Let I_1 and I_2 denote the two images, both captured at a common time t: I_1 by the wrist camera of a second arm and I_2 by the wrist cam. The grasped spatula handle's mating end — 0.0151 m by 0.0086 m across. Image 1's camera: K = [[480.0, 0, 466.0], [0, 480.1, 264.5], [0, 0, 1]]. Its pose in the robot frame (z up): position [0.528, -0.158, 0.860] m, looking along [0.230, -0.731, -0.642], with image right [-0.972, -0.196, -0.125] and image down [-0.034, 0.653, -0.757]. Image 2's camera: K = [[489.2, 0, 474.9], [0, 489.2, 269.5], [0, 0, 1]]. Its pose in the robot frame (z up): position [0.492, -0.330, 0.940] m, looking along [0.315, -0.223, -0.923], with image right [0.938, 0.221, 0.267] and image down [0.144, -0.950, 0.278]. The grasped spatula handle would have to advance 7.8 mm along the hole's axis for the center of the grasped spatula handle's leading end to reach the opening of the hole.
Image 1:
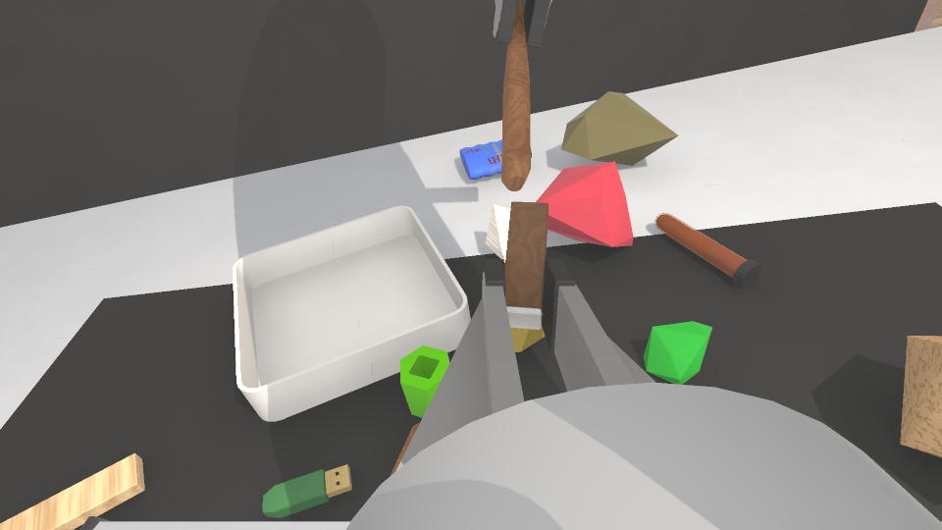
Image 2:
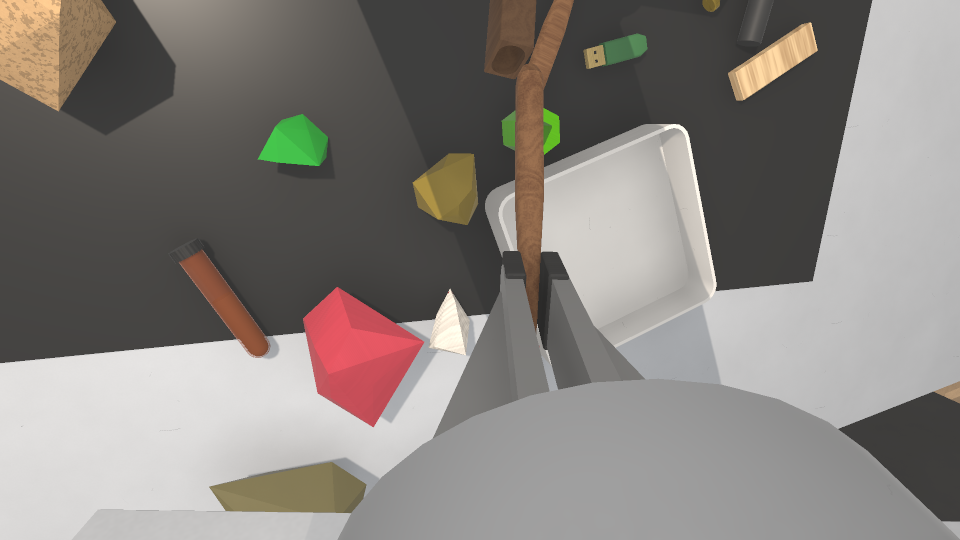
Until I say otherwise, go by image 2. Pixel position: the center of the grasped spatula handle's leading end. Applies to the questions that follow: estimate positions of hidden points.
(529, 71)

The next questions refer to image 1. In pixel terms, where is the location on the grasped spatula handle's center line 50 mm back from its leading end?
(516, 76)

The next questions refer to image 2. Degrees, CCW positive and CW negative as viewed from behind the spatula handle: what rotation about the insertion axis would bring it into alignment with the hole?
-15°

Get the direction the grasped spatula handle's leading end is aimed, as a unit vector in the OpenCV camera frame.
[0.02, -0.99, 0.14]

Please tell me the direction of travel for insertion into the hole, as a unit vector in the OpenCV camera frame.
[0.08, -0.97, 0.23]

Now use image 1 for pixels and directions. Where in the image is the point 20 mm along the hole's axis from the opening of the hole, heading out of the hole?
(534, 166)

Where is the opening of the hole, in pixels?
(530, 215)

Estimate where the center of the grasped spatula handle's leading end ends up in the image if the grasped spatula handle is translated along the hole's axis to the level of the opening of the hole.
(513, 204)

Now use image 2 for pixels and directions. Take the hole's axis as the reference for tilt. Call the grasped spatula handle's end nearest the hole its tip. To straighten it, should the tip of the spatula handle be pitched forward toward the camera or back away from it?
The tip should be pitched back away from the camera.

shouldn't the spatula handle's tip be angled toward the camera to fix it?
no

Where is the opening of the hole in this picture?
(507, 60)

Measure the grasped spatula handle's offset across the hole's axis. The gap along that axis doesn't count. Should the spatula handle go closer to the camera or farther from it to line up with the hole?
Farther

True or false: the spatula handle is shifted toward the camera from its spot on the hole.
True

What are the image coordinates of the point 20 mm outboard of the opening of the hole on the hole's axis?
(504, 111)

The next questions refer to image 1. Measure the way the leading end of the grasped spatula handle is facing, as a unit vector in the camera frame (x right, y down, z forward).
[-0.05, 0.90, -0.43]

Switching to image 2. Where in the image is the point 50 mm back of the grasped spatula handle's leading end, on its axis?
(529, 215)

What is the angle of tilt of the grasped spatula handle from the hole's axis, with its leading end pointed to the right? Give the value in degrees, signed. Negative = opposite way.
-3

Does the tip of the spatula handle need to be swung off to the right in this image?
Yes.

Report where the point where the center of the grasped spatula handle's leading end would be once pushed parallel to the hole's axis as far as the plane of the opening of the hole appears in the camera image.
(530, 50)

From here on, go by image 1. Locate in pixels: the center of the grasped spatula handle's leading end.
(515, 183)

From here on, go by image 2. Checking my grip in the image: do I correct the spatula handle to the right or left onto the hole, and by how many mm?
Left, 7.5 mm

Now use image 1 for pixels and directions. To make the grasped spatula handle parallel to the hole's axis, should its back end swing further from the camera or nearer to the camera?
nearer

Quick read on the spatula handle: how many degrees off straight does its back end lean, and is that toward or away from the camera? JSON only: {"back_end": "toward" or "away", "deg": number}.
{"back_end": "away", "deg": 4}
